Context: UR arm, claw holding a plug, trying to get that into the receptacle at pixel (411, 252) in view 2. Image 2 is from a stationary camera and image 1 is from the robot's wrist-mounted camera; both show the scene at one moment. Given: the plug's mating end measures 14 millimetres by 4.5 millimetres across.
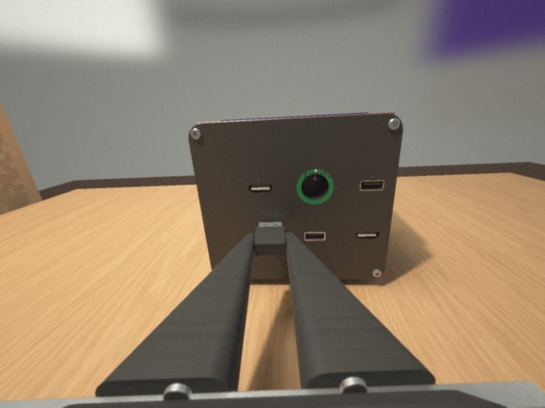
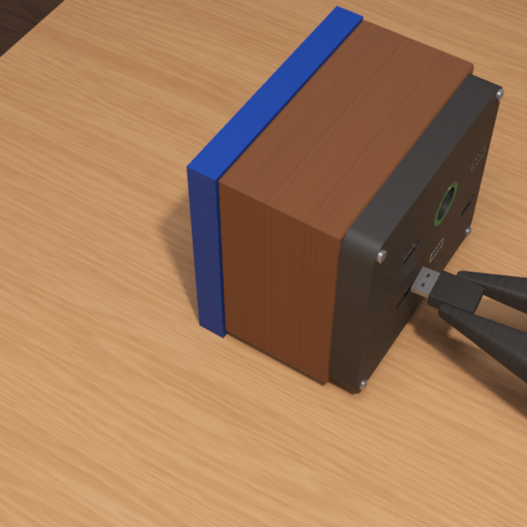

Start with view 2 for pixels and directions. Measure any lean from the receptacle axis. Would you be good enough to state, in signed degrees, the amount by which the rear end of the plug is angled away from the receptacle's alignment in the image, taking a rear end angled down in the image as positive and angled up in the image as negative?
-4°
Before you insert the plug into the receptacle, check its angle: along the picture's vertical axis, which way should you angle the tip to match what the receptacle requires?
Up
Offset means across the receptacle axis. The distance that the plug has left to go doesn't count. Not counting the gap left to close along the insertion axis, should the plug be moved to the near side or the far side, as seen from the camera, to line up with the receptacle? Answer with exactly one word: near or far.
near
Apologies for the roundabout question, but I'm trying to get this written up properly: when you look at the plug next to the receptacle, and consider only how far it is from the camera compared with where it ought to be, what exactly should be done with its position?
Move it closer to the camera
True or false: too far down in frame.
True
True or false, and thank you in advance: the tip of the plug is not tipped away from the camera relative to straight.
True
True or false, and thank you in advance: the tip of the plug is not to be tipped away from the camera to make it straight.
False
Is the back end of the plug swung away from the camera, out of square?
Yes
